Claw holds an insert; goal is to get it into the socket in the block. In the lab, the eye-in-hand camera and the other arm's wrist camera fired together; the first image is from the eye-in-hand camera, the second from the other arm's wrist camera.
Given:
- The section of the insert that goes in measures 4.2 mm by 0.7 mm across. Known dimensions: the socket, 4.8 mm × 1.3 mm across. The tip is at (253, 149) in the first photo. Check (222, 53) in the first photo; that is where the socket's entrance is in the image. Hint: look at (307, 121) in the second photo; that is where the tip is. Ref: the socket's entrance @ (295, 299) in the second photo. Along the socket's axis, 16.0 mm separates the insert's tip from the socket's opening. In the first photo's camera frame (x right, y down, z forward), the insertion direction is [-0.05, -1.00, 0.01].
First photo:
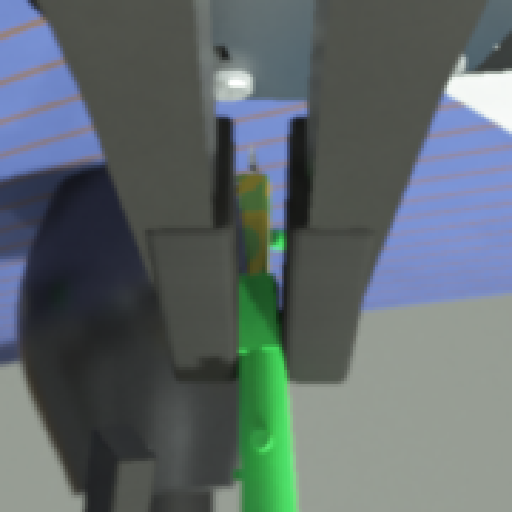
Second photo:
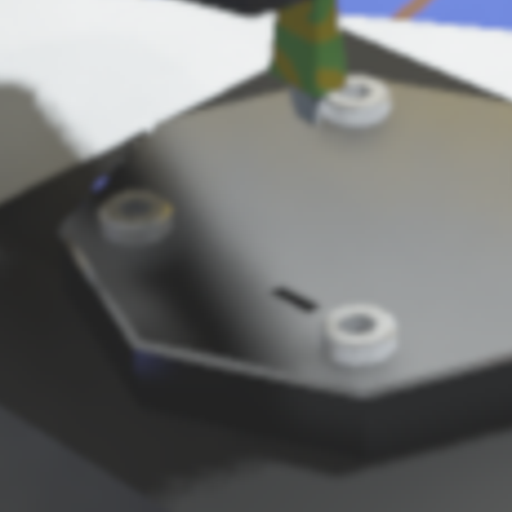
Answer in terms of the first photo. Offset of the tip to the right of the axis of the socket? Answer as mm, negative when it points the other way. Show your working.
Tip at (253, 149), socket at (222, 53)
Gap along the axis ≈ 16.0 mm
Pushed straight in, it lands at (247, 41)
Its miss has a component of 26.0 px to the right
Scale that way ≈ 7.34 px/mm
Offset = 26.0 / 7.34 = 3.5 mm
Answer: 3.5

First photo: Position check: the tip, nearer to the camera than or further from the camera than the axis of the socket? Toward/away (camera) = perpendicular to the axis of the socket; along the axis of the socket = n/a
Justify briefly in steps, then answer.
The first photo: tip at (253, 149), socket at (222, 53)
The second photo: tip at (307, 121), socket at (295, 299)
Let g be the gap along the axis, d the offset away from the first photo's camera, and s the offset to the right in the first photo
s ≈ 3.5 mm
In the first photo it looks 13.0 mm out along the axis: 0.9 g + 0.44 d - 0.01 s = 13.0
In the second photo it looks 16.0 mm out along the axis: 0.84 g - 0.46 d + 0.3 s = 16.0
Solving: g = 16.0 mm, d = -3.2 mm
Answer: Nearer
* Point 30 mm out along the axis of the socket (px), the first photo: (231, 258)
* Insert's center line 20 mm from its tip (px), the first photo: (259, 296)
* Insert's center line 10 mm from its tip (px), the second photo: (307, 20)
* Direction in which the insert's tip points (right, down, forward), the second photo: [0.06, 0.72, 0.69]
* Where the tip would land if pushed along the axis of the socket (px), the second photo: (307, 272)

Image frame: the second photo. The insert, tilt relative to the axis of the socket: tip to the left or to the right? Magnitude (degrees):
0°
